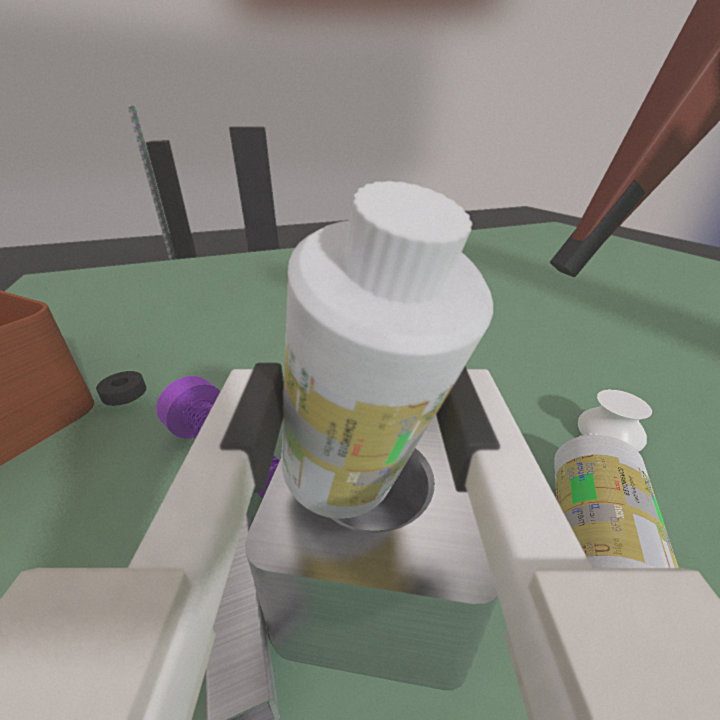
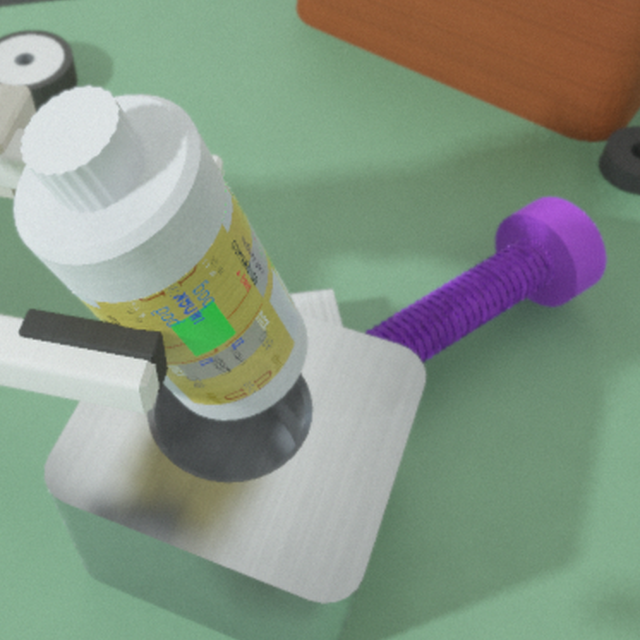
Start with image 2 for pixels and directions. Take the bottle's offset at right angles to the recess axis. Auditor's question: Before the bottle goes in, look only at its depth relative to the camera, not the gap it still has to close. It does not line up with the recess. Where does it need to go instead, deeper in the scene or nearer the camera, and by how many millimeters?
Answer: Nearer the camera, 12.1 mm

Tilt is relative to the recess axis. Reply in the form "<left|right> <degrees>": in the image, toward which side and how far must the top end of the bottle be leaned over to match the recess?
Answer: right 19

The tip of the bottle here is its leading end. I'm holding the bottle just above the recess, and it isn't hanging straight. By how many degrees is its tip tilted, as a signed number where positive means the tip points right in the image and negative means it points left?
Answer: 19°

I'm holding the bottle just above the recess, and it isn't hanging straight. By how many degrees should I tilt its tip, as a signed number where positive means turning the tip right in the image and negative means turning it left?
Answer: -19°

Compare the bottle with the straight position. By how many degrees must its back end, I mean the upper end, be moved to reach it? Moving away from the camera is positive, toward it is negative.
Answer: +6°

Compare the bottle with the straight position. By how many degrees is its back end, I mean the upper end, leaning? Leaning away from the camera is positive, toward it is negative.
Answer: -6°

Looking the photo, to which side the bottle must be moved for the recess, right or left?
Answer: Left
